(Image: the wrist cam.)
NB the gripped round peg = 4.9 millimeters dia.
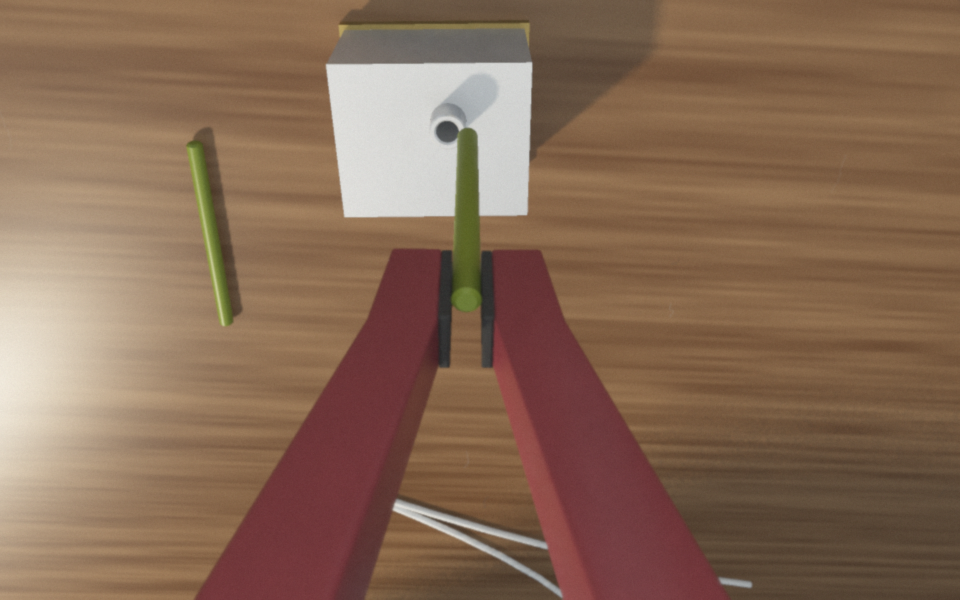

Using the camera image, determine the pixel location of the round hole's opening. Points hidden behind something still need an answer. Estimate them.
(447, 132)

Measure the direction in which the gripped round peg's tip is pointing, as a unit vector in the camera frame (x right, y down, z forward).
[-0.01, -0.56, 0.83]

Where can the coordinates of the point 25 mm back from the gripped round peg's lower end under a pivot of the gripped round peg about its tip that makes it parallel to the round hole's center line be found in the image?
(467, 181)

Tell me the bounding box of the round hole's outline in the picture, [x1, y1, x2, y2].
[435, 121, 458, 143]

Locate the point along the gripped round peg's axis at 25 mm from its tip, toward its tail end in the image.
(467, 181)

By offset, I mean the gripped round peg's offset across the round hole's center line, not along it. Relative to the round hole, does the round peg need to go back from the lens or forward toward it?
Back from the lens, 3.9 mm.

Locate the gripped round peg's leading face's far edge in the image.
(467, 142)

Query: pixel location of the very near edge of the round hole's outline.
(447, 121)

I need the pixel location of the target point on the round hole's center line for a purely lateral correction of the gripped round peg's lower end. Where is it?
(446, 150)

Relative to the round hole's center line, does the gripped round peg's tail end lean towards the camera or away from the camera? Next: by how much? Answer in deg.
0°

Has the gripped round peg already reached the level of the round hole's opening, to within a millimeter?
No

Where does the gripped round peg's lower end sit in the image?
(467, 136)

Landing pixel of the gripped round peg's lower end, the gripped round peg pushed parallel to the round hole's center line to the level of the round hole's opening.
(467, 118)

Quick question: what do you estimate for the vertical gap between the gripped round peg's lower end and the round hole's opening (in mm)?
11.4

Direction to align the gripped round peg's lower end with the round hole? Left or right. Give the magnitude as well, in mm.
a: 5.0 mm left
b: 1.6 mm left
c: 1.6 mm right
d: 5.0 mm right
a

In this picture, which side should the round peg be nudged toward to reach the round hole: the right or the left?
It should be nudged toward the left.
